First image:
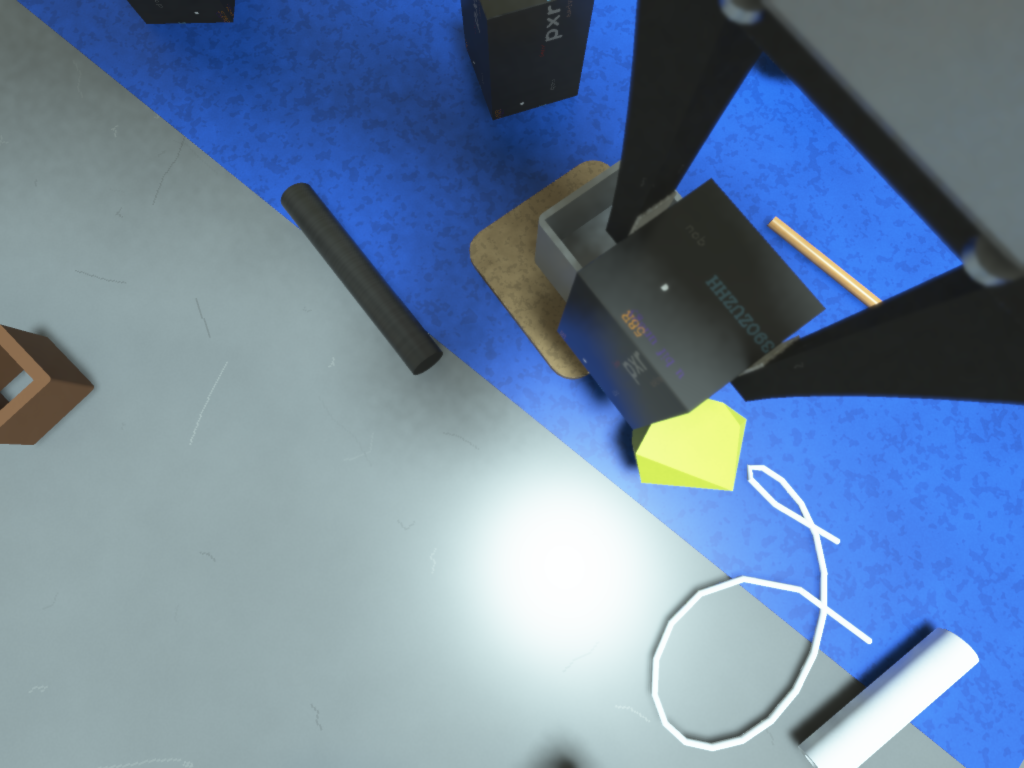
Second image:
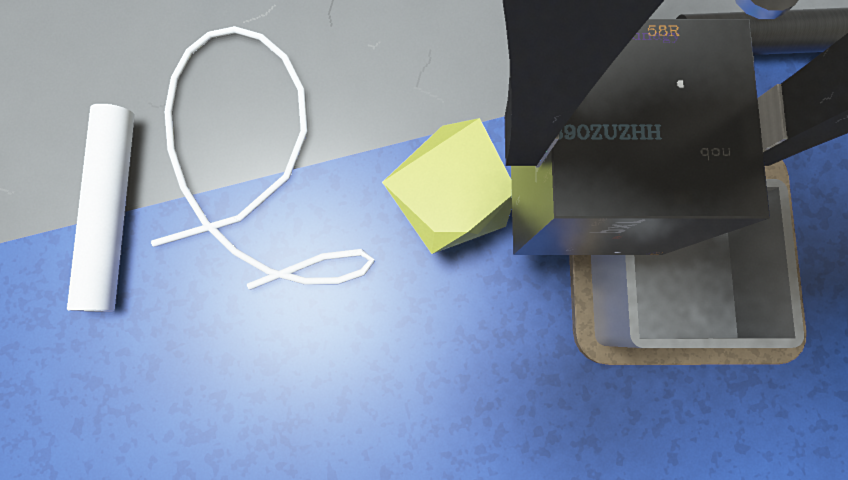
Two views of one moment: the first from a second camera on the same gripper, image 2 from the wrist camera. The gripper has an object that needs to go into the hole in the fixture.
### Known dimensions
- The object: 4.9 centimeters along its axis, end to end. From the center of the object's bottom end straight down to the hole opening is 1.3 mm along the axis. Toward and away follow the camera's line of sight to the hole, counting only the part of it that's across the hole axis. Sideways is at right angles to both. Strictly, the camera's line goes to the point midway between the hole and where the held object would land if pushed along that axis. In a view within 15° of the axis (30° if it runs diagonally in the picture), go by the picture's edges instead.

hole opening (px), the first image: [628, 232]
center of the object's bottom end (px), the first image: [642, 344]
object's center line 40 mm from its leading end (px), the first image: [687, 303]
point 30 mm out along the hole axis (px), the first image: [654, 180]
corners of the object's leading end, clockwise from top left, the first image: [556, 331], [651, 263], [728, 357], [632, 429]
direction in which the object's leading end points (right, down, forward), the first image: [0.00, 0.17, 0.99]
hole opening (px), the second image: [710, 261]
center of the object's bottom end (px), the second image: [583, 183]
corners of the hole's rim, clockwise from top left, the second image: [629, 187], [778, 187], [795, 338], [639, 338]
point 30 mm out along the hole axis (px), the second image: [779, 243]
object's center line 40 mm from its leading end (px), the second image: [637, 131]
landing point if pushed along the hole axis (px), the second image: [582, 184]
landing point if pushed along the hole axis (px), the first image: [641, 345]

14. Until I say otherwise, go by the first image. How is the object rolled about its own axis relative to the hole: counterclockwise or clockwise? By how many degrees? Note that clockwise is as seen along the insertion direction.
0 degrees

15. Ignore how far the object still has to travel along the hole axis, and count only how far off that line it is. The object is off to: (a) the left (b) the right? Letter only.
b

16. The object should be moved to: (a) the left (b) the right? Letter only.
a

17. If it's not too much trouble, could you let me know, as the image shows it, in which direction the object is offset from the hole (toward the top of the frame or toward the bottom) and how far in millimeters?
Toward the bottom of the frame, 39.8 mm

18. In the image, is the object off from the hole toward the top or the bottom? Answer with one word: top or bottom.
bottom

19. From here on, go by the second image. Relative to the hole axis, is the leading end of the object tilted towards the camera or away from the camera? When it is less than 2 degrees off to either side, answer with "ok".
ok
